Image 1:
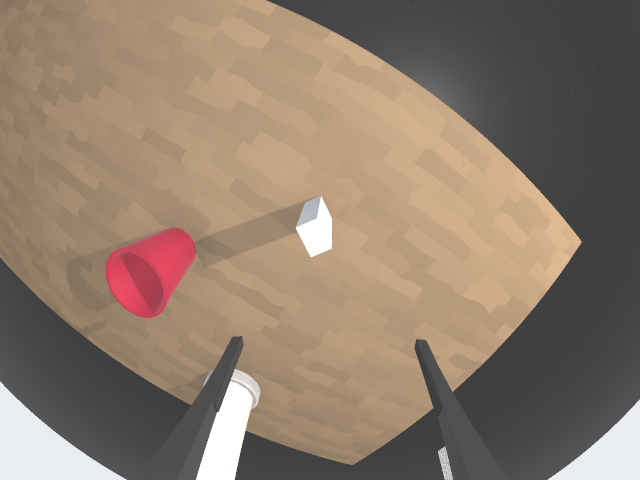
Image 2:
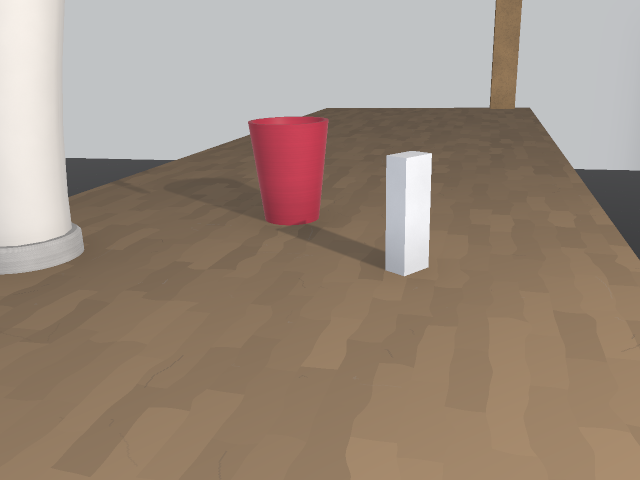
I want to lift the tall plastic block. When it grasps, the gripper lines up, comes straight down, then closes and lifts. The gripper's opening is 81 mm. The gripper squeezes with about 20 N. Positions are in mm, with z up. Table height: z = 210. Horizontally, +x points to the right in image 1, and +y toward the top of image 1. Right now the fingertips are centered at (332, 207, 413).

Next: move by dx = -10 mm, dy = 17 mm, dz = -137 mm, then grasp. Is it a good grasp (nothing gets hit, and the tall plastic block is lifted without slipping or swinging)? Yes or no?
Yes
